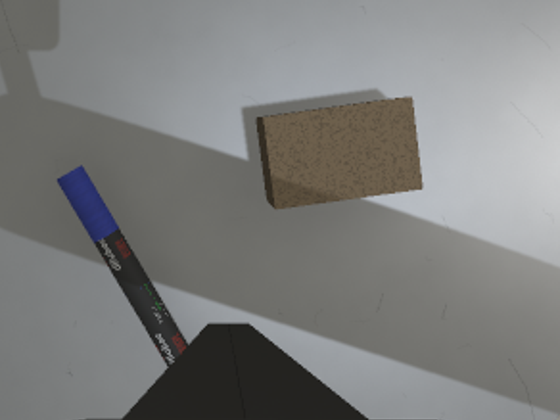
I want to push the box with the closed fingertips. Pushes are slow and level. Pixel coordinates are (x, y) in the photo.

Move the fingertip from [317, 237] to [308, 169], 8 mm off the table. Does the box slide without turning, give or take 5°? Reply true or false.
false

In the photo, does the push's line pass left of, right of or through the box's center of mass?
Left of it
